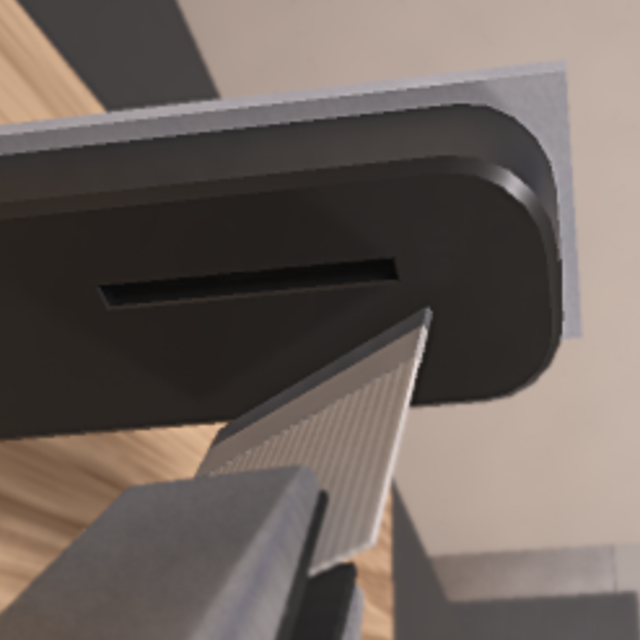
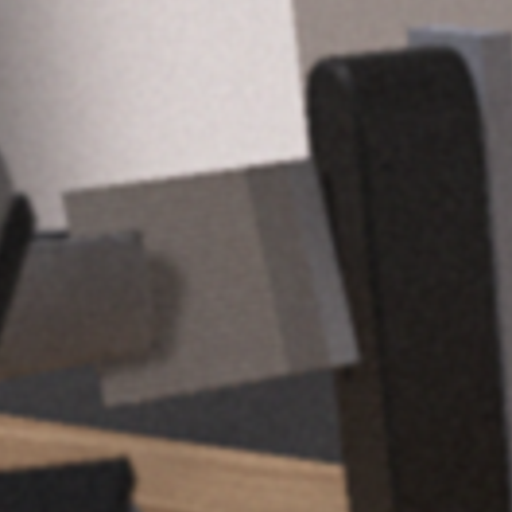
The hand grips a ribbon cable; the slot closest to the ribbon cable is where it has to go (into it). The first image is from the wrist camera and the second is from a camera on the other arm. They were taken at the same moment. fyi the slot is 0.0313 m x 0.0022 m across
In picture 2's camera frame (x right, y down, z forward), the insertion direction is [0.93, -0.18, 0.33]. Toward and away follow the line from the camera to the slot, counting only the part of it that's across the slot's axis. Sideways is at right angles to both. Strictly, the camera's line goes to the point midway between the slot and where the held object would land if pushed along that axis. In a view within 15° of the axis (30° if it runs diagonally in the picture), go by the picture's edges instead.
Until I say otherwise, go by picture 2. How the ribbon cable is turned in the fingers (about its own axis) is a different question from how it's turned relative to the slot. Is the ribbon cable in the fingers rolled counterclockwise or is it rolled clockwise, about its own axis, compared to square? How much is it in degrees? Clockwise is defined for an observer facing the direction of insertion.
22.7° counterclockwise
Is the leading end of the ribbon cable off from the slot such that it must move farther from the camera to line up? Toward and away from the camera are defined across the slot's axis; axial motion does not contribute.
Yes
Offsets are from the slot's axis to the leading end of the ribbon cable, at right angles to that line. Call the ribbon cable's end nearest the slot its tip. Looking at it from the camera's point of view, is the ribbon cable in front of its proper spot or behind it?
front
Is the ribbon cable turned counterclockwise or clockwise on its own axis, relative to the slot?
Counterclockwise
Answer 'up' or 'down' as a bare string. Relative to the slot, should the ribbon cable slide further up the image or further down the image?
down
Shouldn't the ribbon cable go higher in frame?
No
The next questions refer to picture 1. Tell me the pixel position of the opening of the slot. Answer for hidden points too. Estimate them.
[247, 284]
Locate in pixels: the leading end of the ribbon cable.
[318, 374]
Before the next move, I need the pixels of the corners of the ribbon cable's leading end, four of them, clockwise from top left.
[221, 427], [423, 308], [428, 314], [226, 433]
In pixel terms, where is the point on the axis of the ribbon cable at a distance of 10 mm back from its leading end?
[297, 427]
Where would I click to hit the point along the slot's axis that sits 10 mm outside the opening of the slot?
[218, 331]
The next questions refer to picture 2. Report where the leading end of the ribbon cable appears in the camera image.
[334, 258]
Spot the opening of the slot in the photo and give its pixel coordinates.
[338, 282]
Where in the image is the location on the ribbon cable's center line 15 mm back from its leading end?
[231, 275]
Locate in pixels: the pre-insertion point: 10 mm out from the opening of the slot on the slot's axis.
[273, 292]
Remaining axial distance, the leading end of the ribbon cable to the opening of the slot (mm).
2.8 mm
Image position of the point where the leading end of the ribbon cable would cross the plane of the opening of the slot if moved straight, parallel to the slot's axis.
[353, 255]
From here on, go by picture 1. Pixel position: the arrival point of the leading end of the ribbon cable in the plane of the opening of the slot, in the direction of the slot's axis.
[323, 361]
